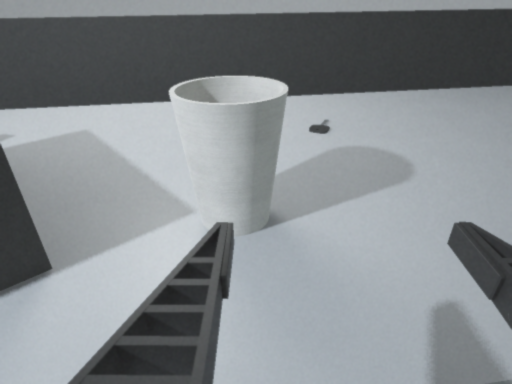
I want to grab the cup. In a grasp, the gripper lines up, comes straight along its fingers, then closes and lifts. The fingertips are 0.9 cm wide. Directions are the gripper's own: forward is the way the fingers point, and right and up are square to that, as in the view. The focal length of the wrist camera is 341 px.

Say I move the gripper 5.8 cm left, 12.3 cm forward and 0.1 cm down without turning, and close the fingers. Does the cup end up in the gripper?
No.

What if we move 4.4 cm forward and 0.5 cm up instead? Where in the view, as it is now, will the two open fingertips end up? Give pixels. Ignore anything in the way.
(240, 165) and (406, 165)

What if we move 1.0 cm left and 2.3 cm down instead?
(210, 281) and (406, 281)
